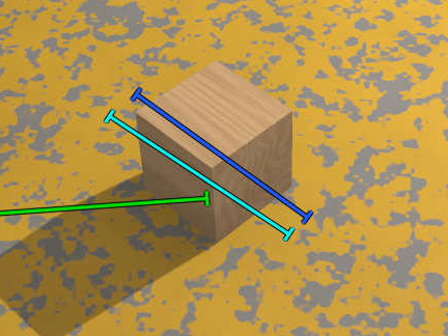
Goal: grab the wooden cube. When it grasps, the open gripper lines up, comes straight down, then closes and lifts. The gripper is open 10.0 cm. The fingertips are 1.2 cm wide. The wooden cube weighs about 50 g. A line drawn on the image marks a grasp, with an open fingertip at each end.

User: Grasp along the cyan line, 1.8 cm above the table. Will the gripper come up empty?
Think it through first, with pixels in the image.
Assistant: Open fingertips: [109, 116] and [288, 234]
Way in: clear.
The fingers overlap it by 2.6 cm from their tips.
Width at the pads: 4.3 cm
Once gripped, the pads press on it head-on.
Weight: about 50 g
Center of mass: [216, 150], 1.2 cm horizontally from the middle of where it's gripped
The pads can hold that.
Answer: No
